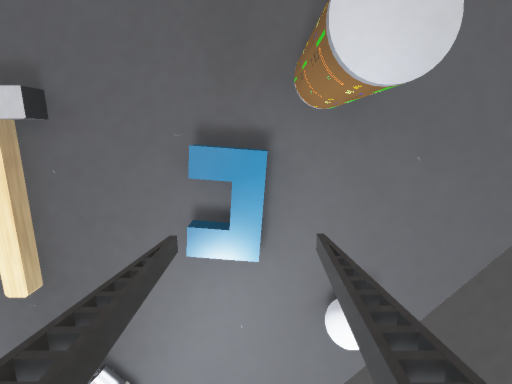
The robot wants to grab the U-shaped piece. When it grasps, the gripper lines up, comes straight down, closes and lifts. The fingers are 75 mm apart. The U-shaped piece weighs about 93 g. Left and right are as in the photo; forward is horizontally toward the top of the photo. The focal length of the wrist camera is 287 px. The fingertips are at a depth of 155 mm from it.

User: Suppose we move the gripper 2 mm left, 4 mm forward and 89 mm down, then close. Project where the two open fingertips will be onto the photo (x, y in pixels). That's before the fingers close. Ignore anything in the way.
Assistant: (206, 198) and (295, 197)

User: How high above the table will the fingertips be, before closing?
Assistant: 28 mm

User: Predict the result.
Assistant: The fingers miss it, and close on air.

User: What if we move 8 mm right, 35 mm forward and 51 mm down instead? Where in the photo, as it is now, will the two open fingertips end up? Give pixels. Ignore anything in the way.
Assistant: (208, 167) and (317, 165)

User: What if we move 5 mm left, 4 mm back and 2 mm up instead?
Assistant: (167, 252) and (307, 250)

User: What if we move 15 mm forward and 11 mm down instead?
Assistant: (181, 211) and (313, 209)

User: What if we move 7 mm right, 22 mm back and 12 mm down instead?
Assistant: (197, 271) and (323, 270)

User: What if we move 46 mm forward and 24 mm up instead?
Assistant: (154, 164) and (331, 161)

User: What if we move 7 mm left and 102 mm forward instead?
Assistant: (150, 40) and (310, 35)

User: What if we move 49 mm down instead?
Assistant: (197, 217) and (303, 215)
